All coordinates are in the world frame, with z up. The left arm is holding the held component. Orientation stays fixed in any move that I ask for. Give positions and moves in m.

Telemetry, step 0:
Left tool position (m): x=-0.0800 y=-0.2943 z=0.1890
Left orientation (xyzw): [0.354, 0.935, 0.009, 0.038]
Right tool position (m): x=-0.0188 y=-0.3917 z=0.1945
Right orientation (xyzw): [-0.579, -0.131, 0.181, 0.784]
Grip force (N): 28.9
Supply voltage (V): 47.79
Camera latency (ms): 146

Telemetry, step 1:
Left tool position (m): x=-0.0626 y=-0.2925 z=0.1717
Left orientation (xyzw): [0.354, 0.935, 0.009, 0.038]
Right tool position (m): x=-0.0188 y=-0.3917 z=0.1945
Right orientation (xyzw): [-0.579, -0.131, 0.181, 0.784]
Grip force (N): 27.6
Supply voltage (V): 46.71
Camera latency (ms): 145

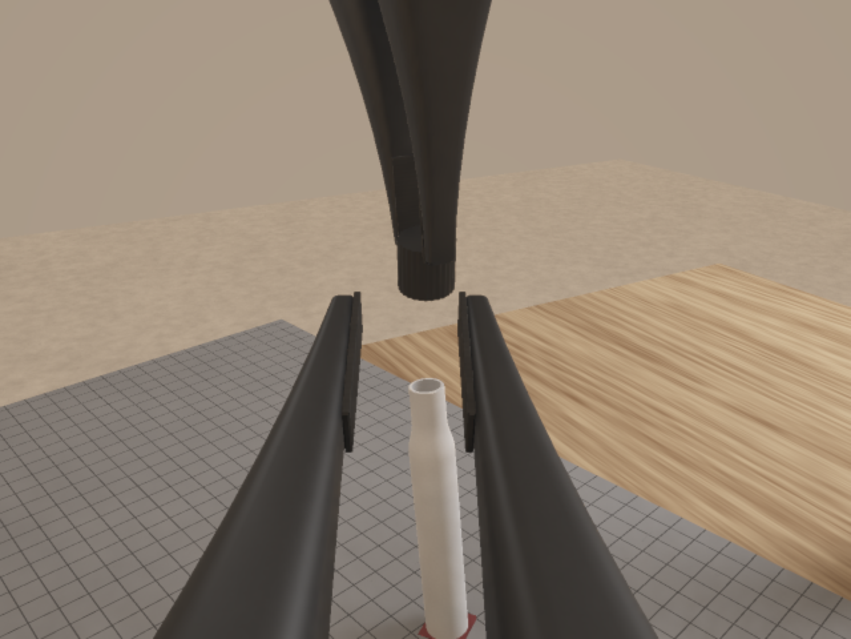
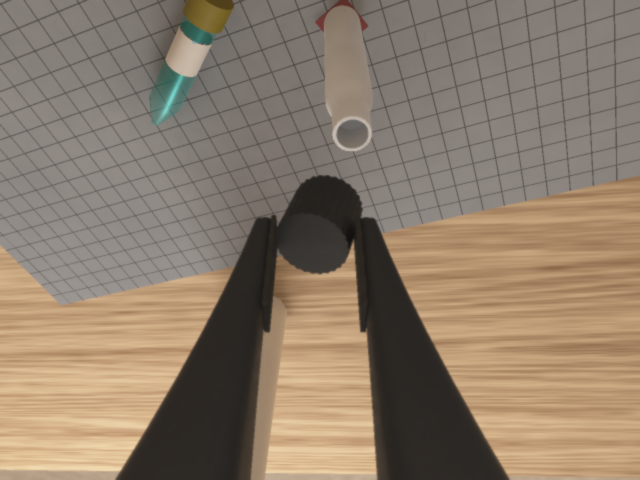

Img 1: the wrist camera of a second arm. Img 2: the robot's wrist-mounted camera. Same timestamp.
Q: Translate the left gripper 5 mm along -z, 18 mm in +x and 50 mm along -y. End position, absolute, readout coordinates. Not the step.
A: x=-0.0446 y=-0.3425 z=0.1667

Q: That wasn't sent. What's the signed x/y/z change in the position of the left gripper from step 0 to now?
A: x=0.0174 y=0.0018 z=-0.0173
